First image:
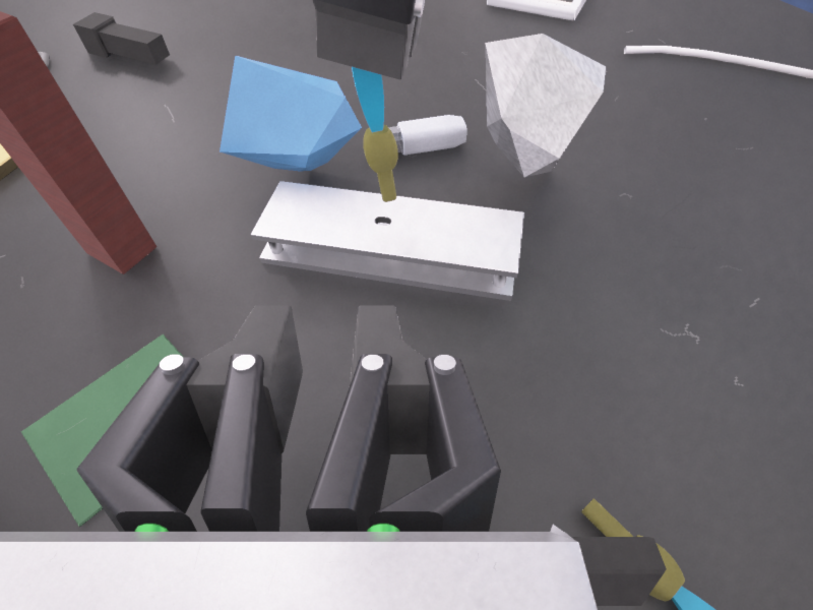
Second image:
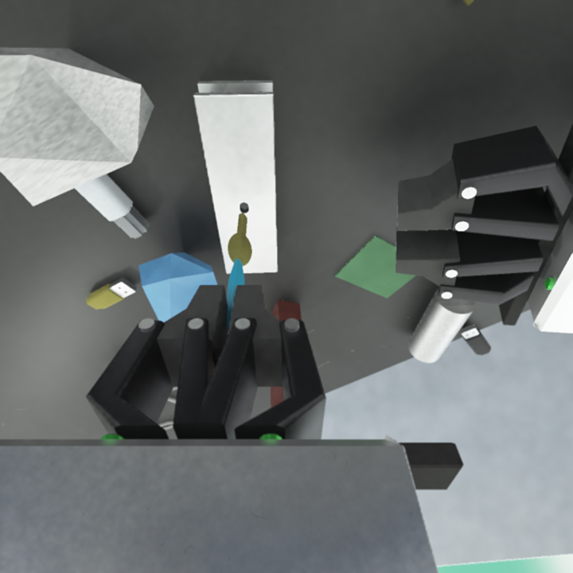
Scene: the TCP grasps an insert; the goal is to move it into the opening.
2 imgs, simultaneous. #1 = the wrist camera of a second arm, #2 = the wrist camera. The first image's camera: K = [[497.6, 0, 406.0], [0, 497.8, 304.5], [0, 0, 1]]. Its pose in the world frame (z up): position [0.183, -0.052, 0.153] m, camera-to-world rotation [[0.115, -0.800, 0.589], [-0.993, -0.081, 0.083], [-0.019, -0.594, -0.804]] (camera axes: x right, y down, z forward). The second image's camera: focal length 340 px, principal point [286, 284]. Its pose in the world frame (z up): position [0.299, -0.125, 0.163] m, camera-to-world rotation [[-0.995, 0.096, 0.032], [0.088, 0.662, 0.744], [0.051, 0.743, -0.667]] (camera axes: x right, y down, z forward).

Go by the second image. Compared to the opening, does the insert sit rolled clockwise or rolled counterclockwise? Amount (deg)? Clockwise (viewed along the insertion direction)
counterclockwise, 24 degrees
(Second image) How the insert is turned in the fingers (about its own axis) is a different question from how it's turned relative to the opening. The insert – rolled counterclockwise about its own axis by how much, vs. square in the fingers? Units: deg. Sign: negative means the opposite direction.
23
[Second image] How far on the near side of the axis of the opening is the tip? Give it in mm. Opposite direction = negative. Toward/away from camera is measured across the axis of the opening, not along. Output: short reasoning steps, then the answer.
The second image: tip at [243, 216], opening at [244, 207]
The first image: tip at [389, 198], opening at [382, 220]
Let g be the gap along the axis, d the offset away from the second image's camera, and s the offset to the right in the second image
s ≈ -0.3 mm
In the second image it looks 4.2 mm out along the axis: 0.58 g + 0.81 d = 4.2
In the first image it looks 3.1 mm across the axis (right is positive): -0.91 d - 0.41 s = 3.1
Solving: g = 11.8 mm, d = -3.3 mm
=> 3.3
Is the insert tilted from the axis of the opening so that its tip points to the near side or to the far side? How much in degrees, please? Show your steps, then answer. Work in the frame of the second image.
Tip at [243, 216]
30 mm back along its center line: [238, 265]
If it were straight, that would be at [240, 260]
The difference has a component of 5.9 px to the far side
At about 1.67 px/mm, that's 5.9 / 1.67 = 3.5 mm
Its rear end leans asin(3.5 / 30) = 7° that way, so its tip points to the near side
=> near side, 7 degrees
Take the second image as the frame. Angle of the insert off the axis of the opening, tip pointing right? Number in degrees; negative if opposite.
2
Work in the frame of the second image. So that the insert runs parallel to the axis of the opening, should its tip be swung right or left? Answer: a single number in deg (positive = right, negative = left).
-2
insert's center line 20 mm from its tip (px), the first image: [381, 151]
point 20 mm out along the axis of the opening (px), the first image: [379, 179]
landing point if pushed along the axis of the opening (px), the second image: [243, 202]
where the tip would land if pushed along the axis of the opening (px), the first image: [391, 222]
